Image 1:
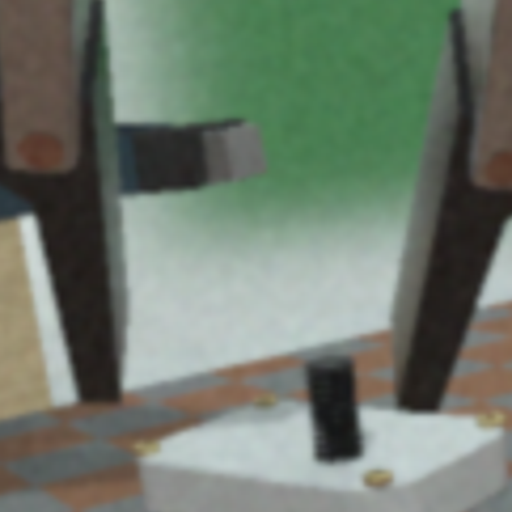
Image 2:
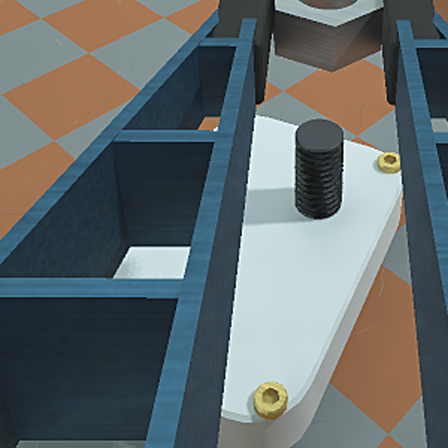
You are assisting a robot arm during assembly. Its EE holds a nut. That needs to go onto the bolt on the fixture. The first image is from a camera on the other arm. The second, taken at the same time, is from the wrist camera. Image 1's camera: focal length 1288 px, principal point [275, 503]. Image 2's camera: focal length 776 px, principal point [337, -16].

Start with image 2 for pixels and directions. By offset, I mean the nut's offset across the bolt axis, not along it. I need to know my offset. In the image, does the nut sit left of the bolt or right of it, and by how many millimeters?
Right of it, 0.8 mm

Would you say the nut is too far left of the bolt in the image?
No
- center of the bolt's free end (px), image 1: [328, 360]
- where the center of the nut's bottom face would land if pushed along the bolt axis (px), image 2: [321, 196]
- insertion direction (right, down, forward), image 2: [-0.02, 0.87, 0.50]
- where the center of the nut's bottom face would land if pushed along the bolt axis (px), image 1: [242, 366]
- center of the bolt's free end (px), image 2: [319, 133]
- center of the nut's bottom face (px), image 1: [218, 181]
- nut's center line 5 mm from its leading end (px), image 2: [325, 14]

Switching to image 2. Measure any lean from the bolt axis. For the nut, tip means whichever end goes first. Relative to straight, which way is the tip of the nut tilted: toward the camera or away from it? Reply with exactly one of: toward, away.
away

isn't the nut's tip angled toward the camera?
no
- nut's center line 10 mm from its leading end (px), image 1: [209, 134]
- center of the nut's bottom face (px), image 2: [324, 35]

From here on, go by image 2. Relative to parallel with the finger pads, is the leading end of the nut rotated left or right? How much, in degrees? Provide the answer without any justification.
left, 2 degrees

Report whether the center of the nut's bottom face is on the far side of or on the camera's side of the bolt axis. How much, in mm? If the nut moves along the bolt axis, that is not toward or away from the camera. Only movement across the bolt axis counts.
camera's side, 20.2 mm
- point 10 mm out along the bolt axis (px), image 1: [323, 316]
